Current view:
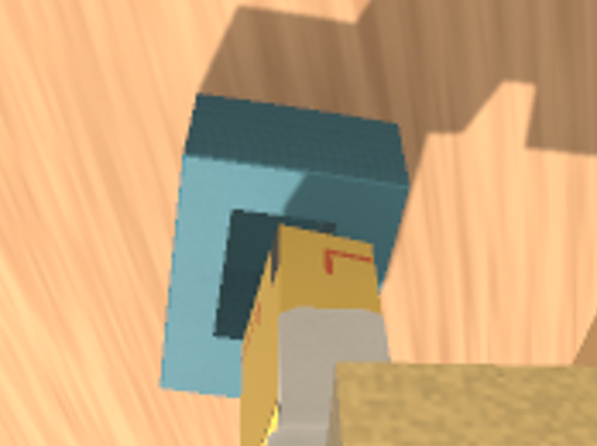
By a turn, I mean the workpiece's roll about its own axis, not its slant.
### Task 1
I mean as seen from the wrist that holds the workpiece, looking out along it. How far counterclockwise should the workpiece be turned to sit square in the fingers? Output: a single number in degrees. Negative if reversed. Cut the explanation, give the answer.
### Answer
12
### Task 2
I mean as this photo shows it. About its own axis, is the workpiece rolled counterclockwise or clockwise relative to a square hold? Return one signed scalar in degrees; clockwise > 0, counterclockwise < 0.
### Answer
12
